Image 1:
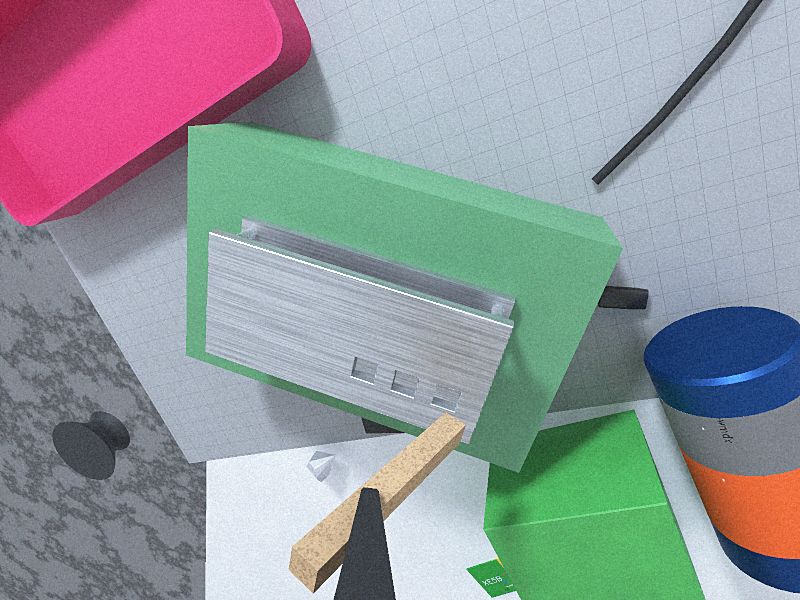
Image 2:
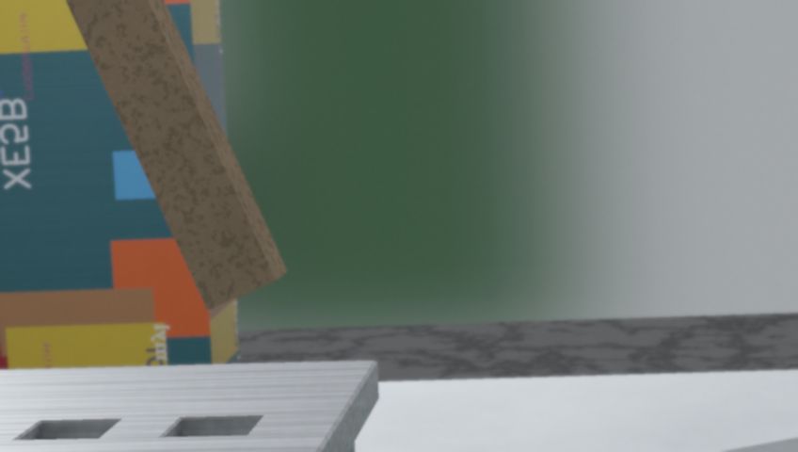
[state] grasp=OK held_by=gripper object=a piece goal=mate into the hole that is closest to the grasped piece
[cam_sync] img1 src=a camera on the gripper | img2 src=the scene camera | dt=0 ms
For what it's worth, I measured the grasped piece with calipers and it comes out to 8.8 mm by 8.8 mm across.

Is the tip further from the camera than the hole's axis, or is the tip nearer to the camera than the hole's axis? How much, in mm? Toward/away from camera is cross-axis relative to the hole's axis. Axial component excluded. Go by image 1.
further, 0.1 mm
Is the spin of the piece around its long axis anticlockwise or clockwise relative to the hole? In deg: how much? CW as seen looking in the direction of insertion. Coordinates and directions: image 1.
anticlockwise, 1°
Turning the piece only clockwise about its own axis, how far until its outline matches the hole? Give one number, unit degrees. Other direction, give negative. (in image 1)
1
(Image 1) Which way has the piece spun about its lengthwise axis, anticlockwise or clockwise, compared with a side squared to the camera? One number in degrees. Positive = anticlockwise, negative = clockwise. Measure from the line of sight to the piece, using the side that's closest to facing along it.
22
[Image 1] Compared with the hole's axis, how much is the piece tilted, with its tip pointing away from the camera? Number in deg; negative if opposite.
2
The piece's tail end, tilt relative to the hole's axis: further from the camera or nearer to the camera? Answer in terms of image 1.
nearer
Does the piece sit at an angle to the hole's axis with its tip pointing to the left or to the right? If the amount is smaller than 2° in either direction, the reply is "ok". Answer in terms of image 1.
right
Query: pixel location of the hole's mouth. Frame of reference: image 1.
[446, 398]
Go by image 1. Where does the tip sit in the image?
[452, 427]
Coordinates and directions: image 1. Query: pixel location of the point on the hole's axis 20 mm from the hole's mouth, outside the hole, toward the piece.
[437, 430]
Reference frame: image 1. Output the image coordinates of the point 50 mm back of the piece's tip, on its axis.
[367, 508]
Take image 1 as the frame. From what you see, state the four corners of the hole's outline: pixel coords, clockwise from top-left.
[437, 384], [461, 392], [454, 412], [431, 404]
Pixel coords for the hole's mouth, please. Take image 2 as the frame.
[212, 425]
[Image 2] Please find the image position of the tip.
[248, 290]
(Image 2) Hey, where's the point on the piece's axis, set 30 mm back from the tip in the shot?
[142, 58]
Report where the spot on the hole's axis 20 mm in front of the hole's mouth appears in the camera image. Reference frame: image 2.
[202, 260]
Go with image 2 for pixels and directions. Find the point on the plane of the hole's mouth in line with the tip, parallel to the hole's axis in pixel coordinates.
[255, 424]
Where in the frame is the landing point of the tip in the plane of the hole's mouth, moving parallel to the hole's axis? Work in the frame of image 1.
[458, 402]
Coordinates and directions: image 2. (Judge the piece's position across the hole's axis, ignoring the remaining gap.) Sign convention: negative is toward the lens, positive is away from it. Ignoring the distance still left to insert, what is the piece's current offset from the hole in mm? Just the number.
-0.9
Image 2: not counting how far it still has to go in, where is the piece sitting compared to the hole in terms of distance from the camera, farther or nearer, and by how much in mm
nearer, 0.9 mm
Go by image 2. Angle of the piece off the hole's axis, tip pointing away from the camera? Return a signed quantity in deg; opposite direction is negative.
-5
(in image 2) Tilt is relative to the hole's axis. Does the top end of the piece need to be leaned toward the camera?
Yes
